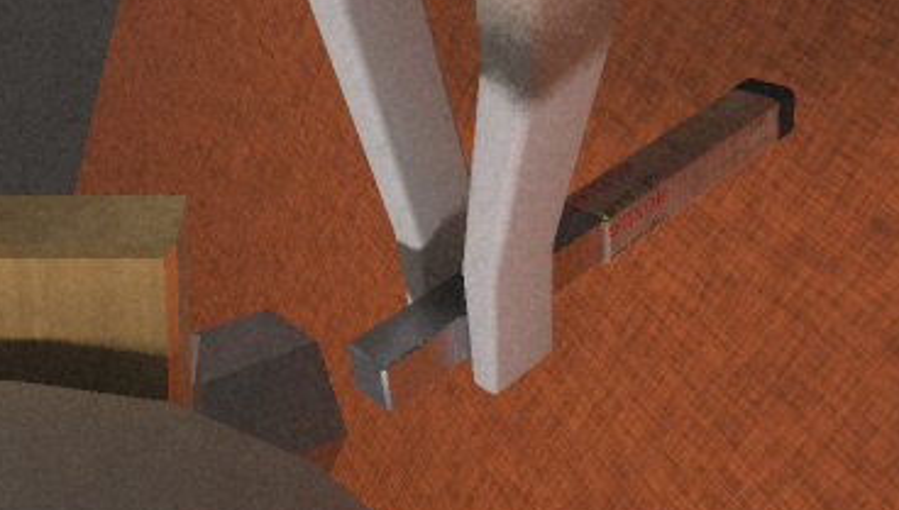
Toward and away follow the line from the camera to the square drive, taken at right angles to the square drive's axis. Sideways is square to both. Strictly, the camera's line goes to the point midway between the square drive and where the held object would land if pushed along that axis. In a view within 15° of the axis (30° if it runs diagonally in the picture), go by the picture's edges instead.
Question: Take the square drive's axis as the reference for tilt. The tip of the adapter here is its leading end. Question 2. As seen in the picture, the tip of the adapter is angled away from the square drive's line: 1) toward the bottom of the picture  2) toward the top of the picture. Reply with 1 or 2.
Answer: 1
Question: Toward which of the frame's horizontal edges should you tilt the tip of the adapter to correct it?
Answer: Toward the top edge
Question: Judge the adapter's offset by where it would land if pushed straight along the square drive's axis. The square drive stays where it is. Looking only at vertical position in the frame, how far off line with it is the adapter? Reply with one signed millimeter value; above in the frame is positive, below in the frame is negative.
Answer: +3.5 mm
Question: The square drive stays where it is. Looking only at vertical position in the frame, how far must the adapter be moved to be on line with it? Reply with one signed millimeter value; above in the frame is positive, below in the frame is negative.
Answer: -3.5 mm
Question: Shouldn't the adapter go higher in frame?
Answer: No
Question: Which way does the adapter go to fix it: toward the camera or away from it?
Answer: Away from the camera, 45.0 mm.
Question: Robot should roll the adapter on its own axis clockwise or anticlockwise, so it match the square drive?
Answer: anticlockwise
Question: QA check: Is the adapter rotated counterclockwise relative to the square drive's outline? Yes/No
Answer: No
